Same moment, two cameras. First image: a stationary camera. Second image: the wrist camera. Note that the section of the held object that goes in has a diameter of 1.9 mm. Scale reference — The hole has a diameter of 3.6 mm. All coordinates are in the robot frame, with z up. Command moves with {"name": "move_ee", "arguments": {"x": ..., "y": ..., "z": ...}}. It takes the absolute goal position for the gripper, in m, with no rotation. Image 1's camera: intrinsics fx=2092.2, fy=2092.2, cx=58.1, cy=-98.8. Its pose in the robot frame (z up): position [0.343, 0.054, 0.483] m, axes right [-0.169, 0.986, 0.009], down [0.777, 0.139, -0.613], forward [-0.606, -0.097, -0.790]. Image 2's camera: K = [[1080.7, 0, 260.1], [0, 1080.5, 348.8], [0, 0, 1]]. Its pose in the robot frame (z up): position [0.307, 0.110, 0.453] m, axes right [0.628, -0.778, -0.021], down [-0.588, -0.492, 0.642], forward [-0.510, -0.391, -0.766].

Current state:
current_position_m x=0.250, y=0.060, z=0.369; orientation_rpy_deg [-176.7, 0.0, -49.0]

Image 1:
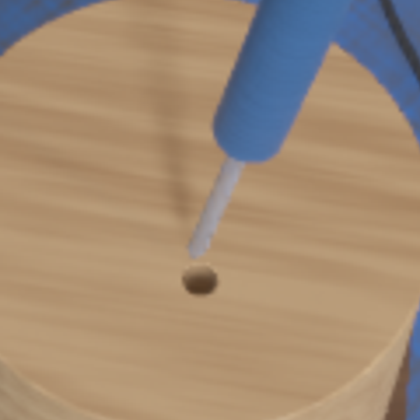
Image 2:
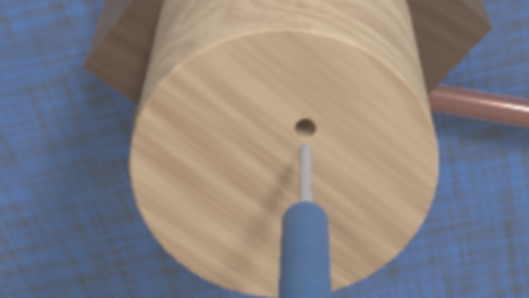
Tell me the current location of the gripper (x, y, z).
x=0.250, y=0.060, z=0.369
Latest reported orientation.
[-176.7, 0.0, -49.0]
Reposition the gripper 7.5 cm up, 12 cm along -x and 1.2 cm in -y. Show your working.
Now at x=0.250, y=0.060, z=0.369
Move by x=-0.120, y=-0.012, z=0.075
x: 0.250 - 0.120 = 0.130
y: 0.060 - 0.012 = 0.048
z: 0.369 + 0.075 = 0.444
Answer: {"name": "move_ee", "arguments": {"x": 0.130, "y": 0.048, "z": 0.444}}
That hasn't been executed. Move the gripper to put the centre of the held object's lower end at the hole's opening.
{"name": "move_ee", "arguments": {"x": 0.251, "y": 0.061, "z": 0.367}}
